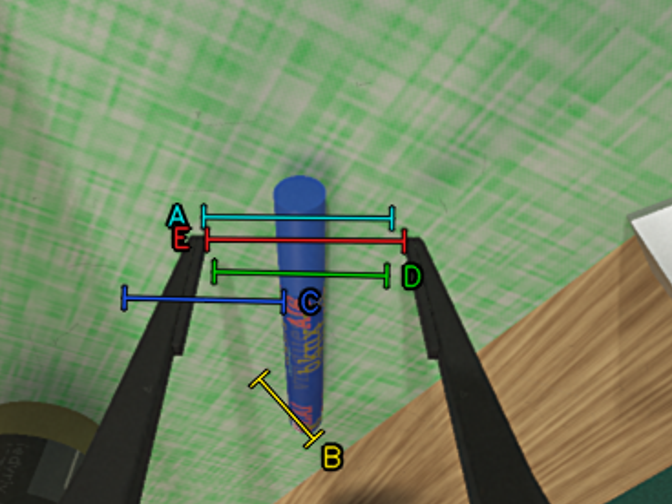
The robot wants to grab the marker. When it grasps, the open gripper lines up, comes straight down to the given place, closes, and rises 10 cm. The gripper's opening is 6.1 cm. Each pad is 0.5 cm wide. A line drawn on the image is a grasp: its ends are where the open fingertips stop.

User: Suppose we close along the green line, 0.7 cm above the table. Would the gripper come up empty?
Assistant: No
